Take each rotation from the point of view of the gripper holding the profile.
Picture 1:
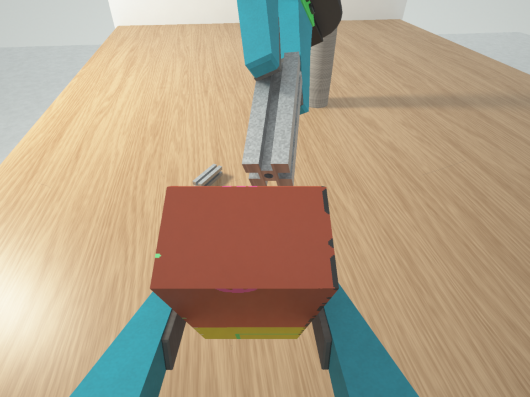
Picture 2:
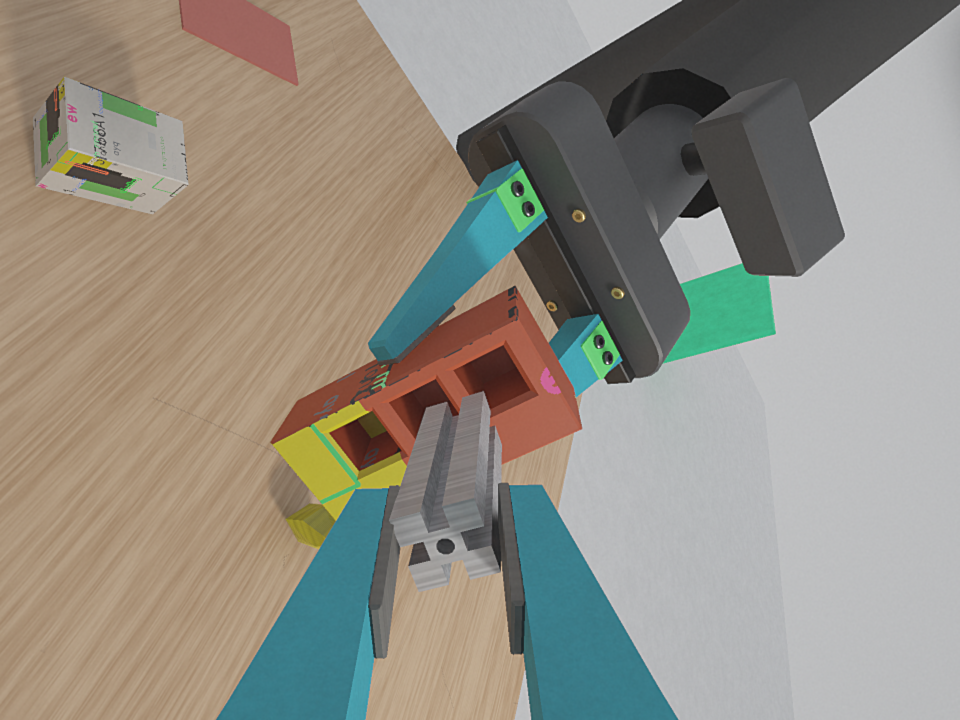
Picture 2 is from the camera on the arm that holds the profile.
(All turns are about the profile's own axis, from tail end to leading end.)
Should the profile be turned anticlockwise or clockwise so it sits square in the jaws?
Clockwise
